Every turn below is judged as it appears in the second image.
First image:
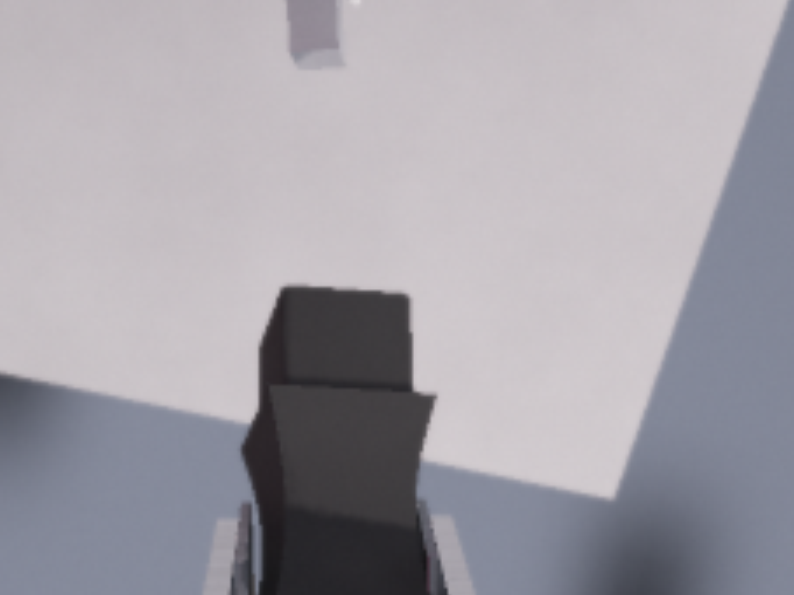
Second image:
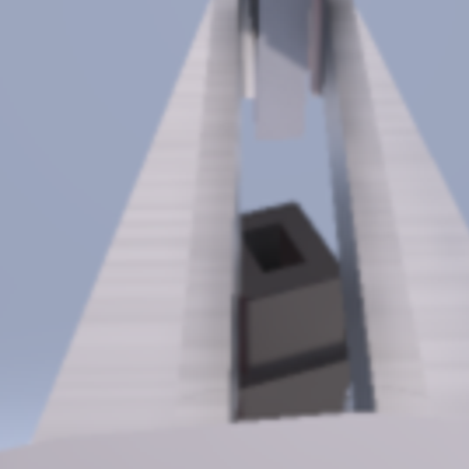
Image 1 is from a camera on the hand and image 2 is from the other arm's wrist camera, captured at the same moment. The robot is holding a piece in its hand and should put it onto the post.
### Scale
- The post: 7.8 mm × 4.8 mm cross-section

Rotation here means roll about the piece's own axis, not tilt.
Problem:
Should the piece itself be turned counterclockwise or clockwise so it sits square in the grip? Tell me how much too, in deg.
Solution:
11° clockwise
